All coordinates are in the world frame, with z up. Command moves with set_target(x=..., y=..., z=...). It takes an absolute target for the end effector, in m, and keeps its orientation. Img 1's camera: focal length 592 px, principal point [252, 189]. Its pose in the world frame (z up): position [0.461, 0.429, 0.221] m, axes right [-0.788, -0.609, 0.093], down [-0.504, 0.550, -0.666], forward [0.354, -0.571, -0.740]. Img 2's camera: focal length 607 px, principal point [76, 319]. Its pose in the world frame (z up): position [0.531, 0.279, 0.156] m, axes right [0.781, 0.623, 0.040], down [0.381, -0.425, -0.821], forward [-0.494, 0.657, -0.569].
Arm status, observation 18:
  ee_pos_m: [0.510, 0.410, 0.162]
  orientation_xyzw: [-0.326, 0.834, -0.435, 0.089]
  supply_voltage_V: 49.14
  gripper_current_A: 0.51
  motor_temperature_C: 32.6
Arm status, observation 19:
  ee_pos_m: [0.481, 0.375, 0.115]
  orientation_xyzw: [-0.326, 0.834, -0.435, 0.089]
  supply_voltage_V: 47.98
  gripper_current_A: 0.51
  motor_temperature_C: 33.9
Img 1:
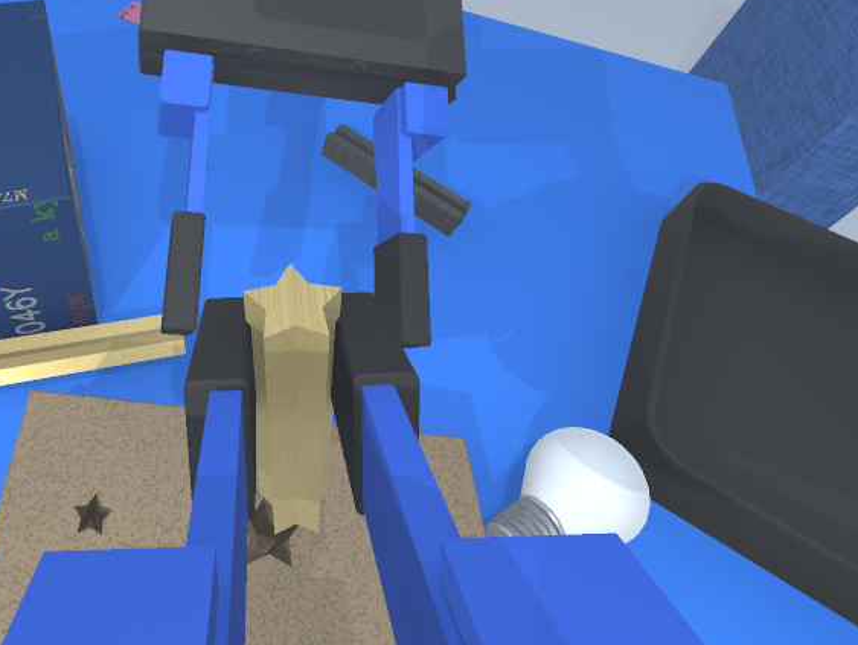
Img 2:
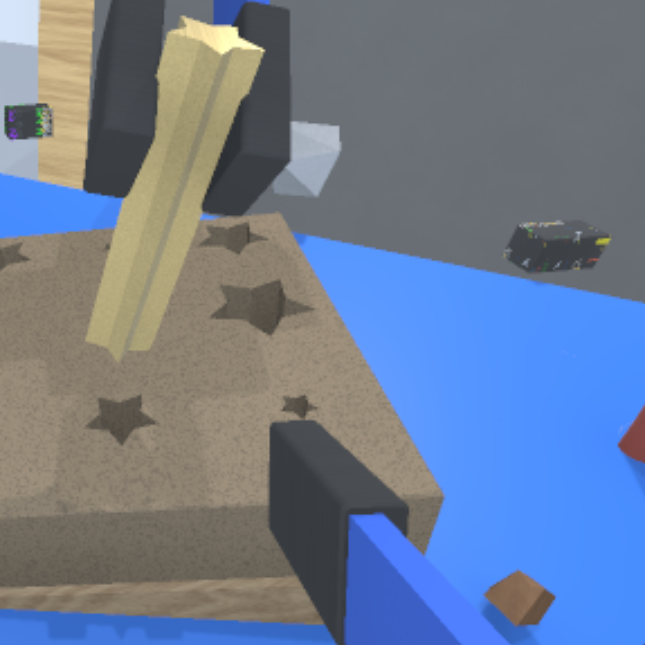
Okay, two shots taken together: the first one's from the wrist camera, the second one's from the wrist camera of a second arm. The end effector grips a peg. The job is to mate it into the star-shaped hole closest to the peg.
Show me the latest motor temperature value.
33.9 C

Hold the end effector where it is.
set_target(x=0.481, y=0.375, z=0.115)

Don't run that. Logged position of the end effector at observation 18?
[0.510, 0.410, 0.162]

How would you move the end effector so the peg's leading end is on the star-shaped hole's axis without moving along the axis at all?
set_target(x=0.480, y=0.374, z=0.115)
